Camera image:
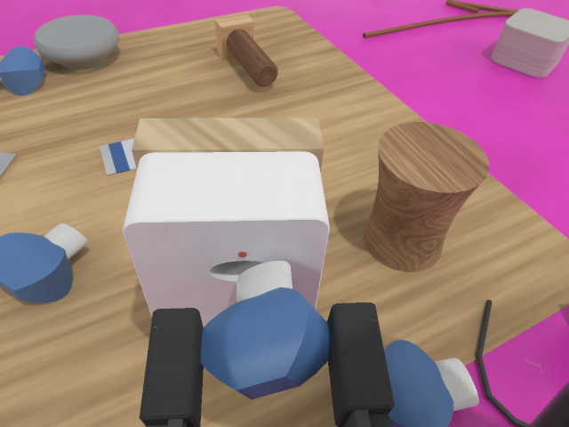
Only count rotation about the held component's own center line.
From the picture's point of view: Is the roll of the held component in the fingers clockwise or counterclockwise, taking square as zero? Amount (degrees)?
counterclockwise, 30°
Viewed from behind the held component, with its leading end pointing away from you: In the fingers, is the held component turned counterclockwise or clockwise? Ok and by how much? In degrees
counterclockwise, 30°
